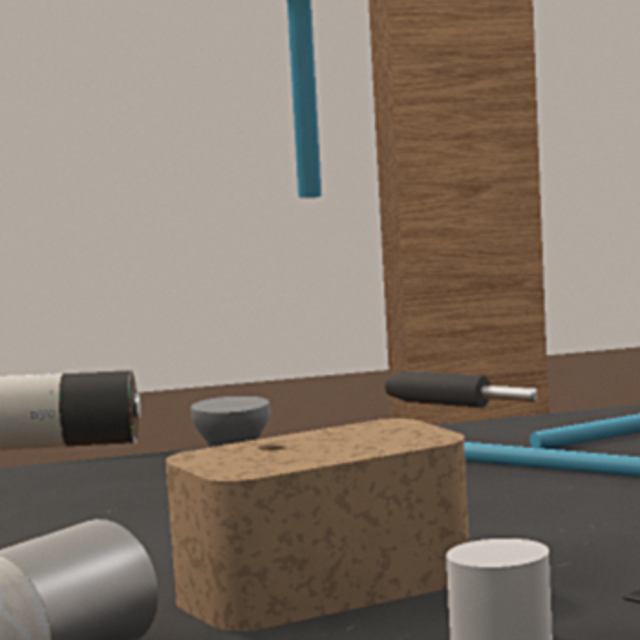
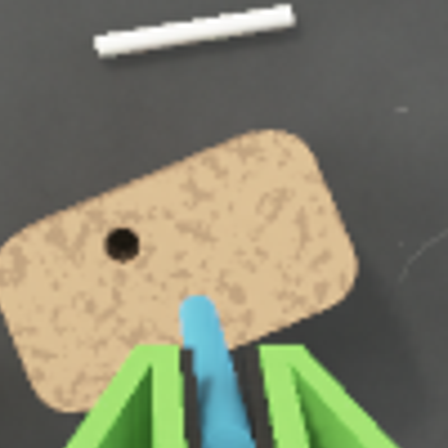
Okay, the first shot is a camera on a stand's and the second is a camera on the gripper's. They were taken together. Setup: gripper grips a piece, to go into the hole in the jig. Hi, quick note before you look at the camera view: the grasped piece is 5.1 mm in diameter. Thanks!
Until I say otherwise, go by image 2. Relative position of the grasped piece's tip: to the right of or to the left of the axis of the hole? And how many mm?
right, 10.7 mm
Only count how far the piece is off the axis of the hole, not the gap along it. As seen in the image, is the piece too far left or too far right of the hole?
Too far right
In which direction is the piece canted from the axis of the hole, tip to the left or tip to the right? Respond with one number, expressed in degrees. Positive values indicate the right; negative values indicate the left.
0
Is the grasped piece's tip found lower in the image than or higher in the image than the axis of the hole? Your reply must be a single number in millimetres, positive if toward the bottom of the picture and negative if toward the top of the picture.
5.2
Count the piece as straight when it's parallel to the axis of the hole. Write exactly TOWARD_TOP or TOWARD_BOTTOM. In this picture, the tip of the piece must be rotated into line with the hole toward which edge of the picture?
TOWARD_BOTTOM
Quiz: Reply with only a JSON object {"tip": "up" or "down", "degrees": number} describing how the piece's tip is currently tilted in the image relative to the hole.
{"tip": "up", "degrees": 5}
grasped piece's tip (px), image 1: (310, 196)
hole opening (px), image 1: (273, 447)
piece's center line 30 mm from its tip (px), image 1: (301, 52)
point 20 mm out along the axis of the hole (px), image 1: (267, 355)
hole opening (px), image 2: (122, 246)
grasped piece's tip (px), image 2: (198, 313)
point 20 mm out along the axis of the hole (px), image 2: (121, 255)
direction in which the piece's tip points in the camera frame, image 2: [0.00, -0.02, 1.00]
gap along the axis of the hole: 54.2 mm
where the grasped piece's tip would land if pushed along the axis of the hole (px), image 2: (183, 276)
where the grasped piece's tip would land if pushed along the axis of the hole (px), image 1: (325, 448)
